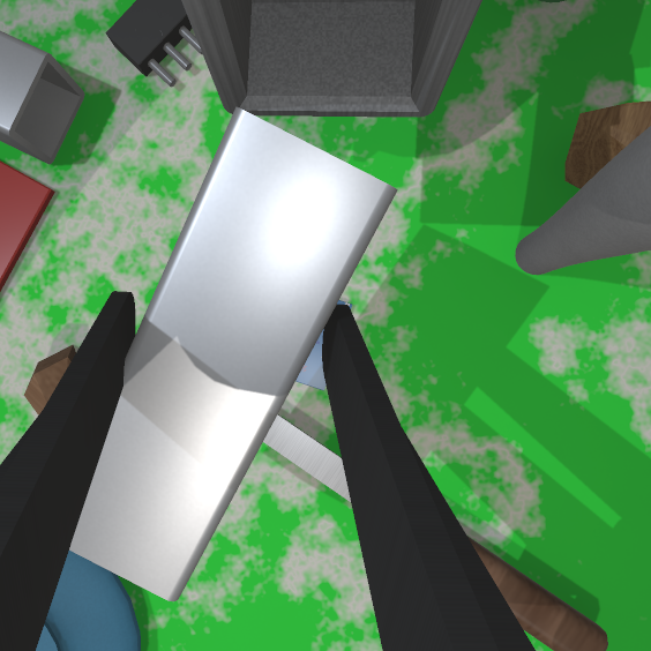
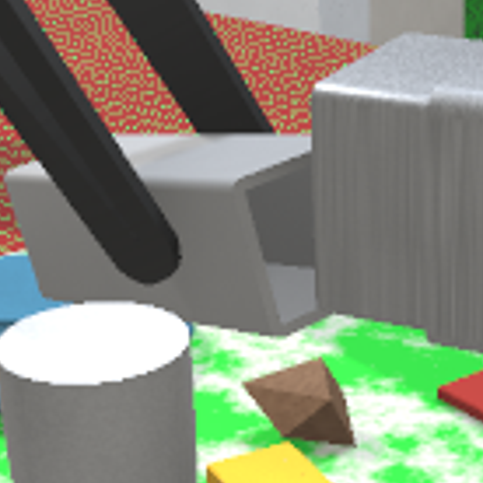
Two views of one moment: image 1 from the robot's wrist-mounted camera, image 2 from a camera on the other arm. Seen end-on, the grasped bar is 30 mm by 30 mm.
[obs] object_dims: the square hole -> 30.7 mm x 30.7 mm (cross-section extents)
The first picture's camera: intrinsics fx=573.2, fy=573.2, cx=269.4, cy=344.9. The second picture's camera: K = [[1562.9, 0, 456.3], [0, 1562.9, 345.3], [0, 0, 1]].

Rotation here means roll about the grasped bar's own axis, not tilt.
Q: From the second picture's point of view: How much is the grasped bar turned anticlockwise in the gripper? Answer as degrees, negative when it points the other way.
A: -11
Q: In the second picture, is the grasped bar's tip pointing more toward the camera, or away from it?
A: toward
